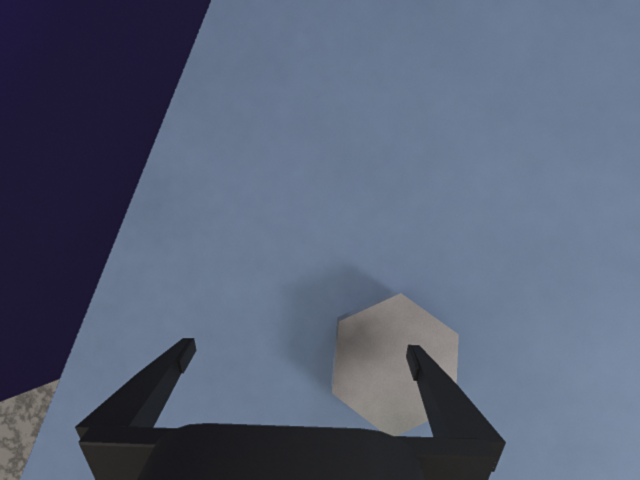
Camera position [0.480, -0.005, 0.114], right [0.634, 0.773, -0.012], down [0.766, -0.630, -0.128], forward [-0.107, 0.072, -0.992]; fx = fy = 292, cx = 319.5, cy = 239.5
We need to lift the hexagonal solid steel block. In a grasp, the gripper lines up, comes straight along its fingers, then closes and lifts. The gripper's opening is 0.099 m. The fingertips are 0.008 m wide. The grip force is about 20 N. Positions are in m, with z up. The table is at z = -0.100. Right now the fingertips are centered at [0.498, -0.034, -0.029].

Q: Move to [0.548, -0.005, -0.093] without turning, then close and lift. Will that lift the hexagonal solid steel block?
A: Yes.

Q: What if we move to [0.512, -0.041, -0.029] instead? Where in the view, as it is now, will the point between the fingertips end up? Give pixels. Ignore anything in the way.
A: [307, 380]

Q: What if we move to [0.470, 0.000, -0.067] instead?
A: [319, 259]
